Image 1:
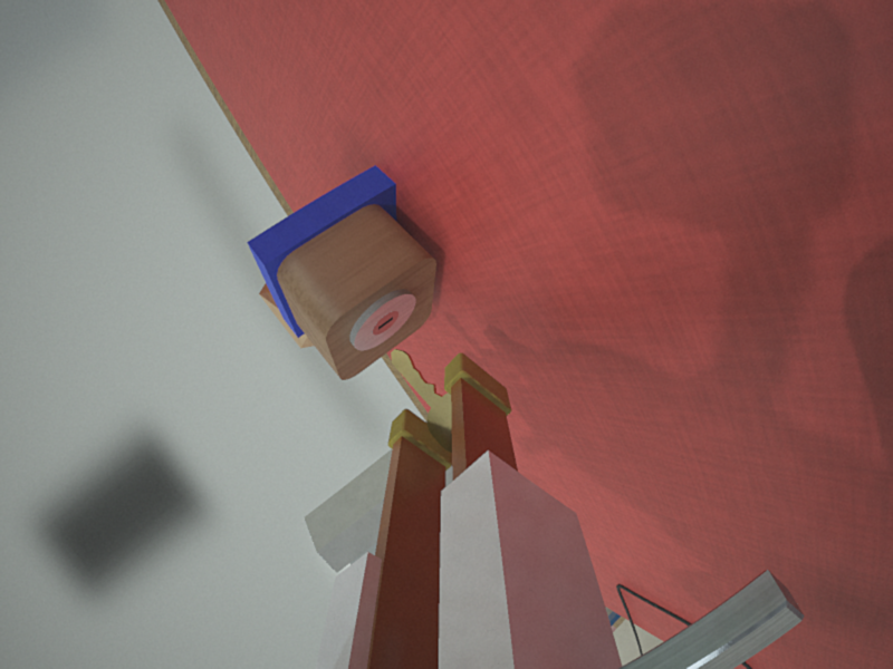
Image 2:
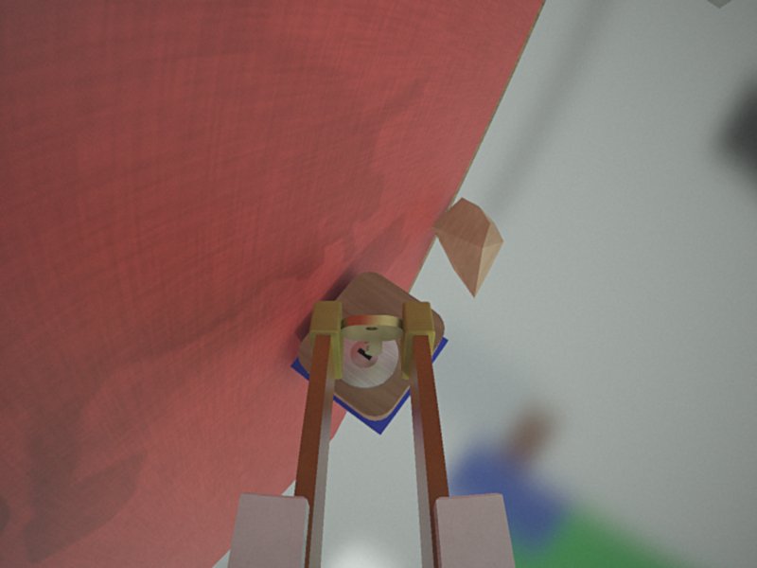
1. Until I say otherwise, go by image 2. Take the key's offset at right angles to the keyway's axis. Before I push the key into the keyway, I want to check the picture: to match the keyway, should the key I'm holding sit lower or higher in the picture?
higher

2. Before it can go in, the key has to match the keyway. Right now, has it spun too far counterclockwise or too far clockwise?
counterclockwise

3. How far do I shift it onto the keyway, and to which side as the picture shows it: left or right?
4.3 mm to the left
